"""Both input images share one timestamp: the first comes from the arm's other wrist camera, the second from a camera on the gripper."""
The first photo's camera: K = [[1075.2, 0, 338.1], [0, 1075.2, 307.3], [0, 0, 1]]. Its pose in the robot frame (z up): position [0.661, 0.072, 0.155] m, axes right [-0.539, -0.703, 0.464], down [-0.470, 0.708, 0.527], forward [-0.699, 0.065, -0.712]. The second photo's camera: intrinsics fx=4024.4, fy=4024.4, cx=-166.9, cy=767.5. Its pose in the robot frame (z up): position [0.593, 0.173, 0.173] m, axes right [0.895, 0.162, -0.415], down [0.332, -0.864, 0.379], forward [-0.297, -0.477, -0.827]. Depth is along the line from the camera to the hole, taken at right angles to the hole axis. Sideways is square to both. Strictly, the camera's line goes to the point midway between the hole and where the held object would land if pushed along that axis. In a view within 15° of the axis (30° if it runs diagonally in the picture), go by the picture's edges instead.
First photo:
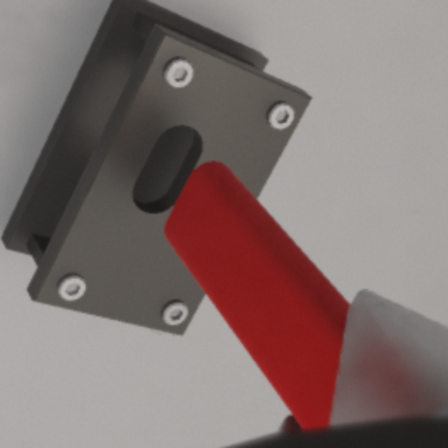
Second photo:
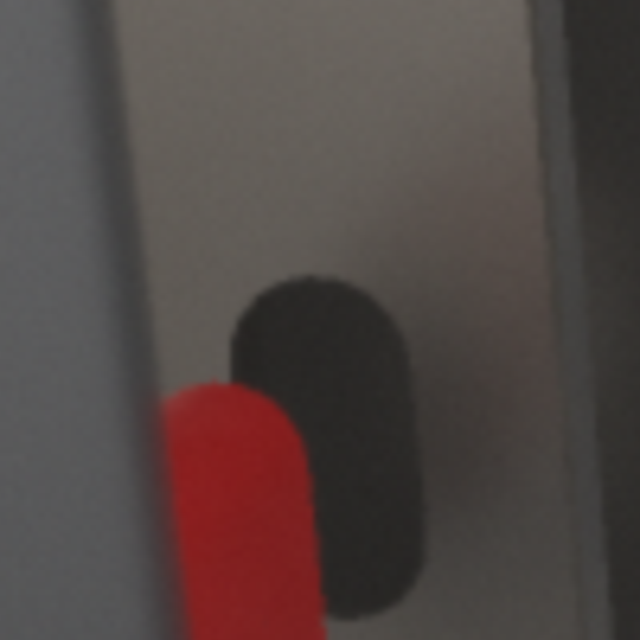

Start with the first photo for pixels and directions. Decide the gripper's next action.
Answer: It's lined up and straight, so guide it straight in.
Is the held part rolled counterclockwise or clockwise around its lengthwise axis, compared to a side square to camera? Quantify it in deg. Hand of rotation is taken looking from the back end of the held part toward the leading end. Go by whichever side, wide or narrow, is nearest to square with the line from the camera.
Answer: 28 degrees counterclockwise
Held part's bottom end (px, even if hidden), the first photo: (196, 202)
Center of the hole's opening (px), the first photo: (167, 170)
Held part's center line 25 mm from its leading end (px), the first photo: (251, 271)
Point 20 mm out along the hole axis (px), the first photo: (207, 219)
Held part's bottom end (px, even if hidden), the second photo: (240, 547)
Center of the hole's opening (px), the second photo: (328, 451)
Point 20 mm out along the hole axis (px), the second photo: (199, 579)
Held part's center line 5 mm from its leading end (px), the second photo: (206, 581)
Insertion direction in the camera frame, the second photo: [0.42, -0.38, 0.83]
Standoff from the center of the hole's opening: 14 mm
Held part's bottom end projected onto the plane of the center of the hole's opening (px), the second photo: (328, 458)
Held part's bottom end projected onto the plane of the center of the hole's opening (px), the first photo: (168, 168)
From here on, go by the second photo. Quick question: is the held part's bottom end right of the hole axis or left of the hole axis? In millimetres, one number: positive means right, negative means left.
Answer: 0
